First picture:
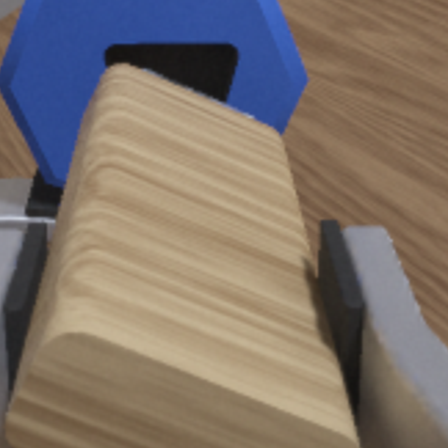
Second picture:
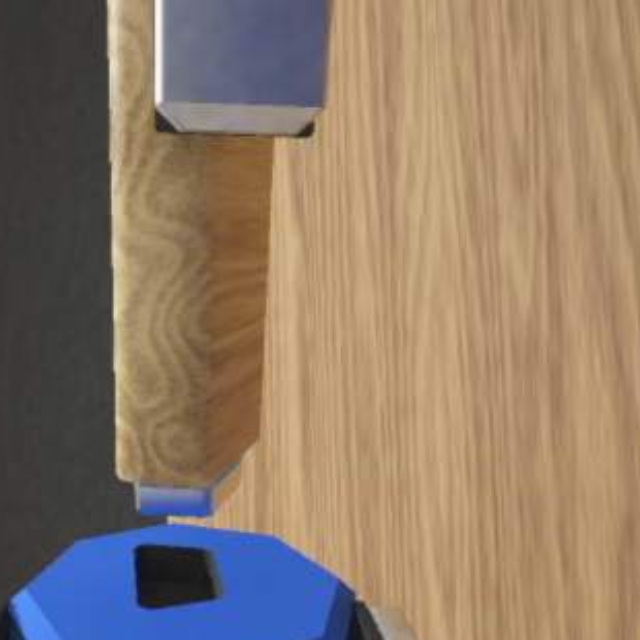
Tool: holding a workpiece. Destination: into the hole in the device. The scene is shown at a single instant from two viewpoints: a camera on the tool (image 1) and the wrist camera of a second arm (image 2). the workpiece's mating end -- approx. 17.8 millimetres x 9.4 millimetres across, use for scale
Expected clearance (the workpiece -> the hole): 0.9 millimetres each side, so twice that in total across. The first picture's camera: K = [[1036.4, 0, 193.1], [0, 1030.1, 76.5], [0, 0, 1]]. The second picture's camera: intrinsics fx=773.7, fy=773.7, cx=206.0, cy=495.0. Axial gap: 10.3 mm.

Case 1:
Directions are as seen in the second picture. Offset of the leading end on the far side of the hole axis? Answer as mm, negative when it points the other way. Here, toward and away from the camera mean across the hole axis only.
1.8
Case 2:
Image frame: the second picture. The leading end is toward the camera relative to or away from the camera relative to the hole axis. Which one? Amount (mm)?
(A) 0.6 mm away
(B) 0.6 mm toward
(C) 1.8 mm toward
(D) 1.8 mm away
D
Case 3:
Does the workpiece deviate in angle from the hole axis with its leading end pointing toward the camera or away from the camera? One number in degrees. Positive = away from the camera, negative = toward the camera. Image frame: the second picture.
0
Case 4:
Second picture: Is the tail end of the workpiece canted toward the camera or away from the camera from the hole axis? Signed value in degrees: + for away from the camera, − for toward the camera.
0
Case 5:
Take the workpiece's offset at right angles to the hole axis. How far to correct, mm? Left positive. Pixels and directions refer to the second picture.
2.1 mm
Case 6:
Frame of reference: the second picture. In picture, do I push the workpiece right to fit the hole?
No
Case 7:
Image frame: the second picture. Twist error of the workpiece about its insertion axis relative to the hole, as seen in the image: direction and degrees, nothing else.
clockwise 26°
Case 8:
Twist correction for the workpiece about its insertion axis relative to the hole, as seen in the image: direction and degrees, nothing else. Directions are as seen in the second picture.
counterclockwise 26°
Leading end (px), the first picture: (182, 119)
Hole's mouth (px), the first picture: (171, 79)
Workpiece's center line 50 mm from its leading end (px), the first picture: (184, 315)
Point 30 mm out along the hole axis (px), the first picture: (169, 161)
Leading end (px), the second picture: (193, 496)
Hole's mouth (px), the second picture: (176, 573)
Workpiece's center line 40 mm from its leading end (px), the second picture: (199, 165)
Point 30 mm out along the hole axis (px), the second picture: (178, 347)
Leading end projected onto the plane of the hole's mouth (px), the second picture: (192, 567)
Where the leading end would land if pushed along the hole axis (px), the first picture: (182, 94)
